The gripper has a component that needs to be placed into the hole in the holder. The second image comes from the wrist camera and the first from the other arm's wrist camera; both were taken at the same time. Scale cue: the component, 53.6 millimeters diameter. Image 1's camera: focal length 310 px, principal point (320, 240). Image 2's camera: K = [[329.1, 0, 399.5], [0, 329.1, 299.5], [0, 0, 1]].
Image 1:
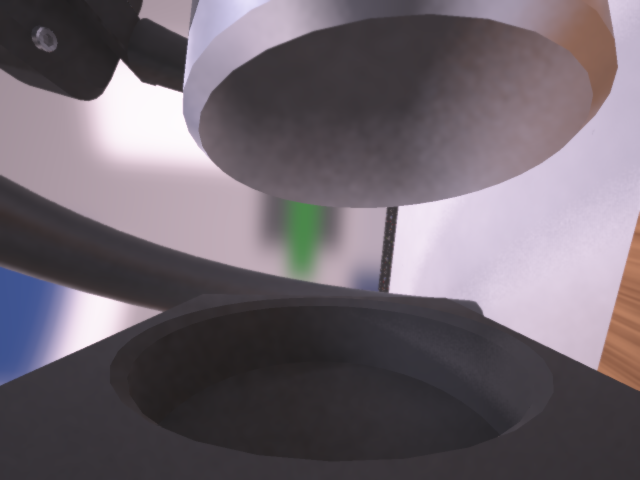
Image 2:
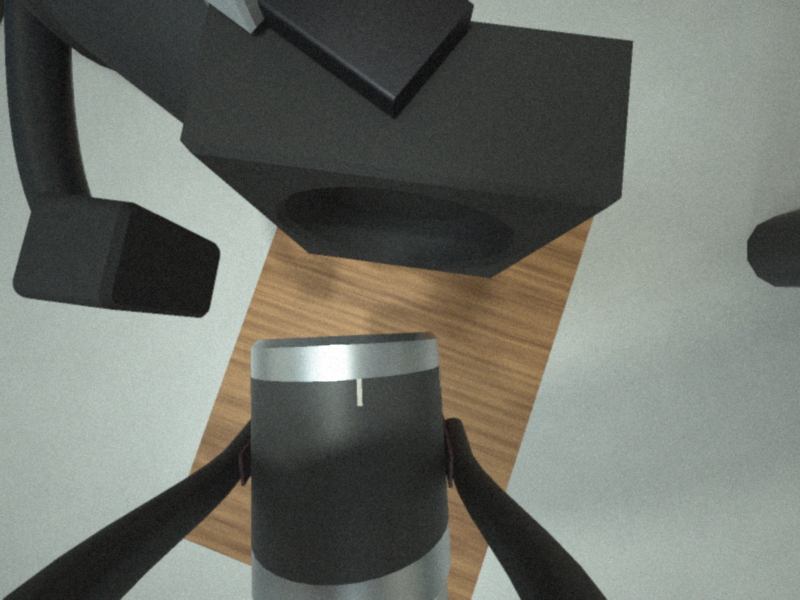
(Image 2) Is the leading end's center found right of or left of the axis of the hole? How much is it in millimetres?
Left, 10.4 mm

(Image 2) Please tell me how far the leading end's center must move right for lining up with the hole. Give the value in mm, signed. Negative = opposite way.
+10.4

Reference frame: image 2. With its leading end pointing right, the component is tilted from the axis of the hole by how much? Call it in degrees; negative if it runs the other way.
-10.5

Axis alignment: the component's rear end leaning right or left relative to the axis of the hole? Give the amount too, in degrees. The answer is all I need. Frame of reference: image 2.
Right, 10.5°

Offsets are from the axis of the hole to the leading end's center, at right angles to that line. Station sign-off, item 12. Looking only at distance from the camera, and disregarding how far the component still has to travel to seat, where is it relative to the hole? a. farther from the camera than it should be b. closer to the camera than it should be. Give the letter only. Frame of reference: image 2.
a

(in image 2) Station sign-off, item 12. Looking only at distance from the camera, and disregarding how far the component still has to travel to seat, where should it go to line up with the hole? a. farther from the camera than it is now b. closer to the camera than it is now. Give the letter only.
b

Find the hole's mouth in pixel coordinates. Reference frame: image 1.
(327, 331)

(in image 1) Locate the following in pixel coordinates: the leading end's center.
(374, 161)

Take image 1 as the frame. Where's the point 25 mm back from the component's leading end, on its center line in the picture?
(372, 19)

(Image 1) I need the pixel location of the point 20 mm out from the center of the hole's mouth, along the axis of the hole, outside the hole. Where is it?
(329, 224)

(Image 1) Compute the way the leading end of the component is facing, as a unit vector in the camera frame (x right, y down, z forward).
[-0.02, 0.98, -0.18]

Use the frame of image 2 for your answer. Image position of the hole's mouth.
(398, 240)

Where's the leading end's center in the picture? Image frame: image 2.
(348, 335)

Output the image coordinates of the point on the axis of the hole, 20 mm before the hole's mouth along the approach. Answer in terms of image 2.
(388, 309)

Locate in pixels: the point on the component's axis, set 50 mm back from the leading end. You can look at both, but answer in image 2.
(353, 511)

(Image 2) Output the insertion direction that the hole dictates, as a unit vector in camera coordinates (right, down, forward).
[0.14, -0.99, 0.10]

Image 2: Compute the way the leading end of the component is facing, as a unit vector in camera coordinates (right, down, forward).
[-0.05, -0.99, 0.10]

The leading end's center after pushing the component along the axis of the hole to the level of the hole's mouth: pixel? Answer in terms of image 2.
(362, 241)

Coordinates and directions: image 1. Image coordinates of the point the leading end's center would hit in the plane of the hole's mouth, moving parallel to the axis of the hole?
(372, 354)
